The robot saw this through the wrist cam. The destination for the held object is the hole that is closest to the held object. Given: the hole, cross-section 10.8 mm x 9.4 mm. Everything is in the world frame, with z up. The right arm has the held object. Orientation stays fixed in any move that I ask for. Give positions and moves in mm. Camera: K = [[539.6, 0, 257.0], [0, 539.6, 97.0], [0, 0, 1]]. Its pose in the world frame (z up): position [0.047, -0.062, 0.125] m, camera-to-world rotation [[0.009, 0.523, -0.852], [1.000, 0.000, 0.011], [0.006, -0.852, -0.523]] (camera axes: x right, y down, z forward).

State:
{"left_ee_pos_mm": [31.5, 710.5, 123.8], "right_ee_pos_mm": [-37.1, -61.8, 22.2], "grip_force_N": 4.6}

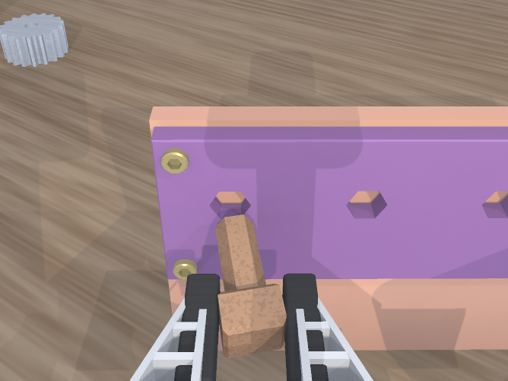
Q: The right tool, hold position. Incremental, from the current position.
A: [0.0, 0.0, 0.0]

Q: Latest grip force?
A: 4.6 N
